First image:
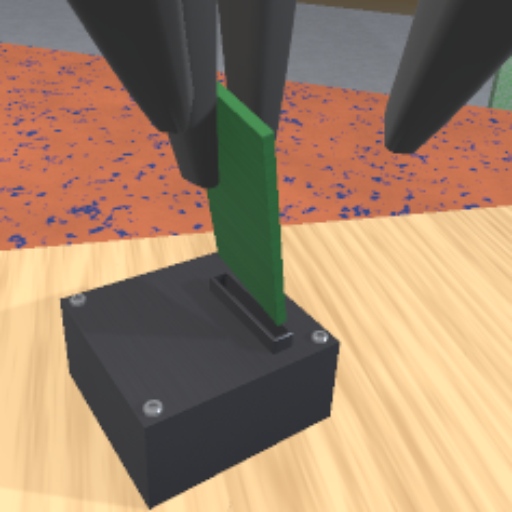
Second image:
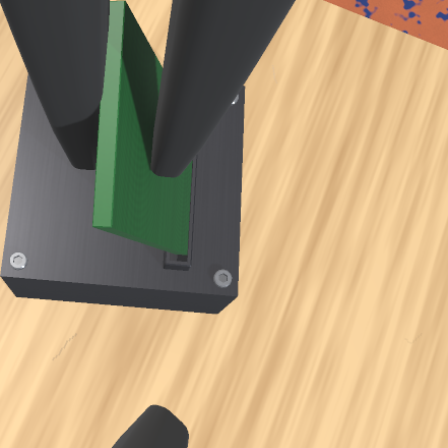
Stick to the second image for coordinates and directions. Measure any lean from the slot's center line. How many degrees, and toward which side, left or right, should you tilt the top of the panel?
11.6 degrees, right

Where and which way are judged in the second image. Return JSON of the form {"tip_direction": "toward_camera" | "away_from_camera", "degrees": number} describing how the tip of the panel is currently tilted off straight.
{"tip_direction": "away_from_camera", "degrees": 15.8}

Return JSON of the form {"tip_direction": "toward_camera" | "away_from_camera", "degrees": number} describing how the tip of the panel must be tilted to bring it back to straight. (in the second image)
{"tip_direction": "toward_camera", "degrees": 15.8}
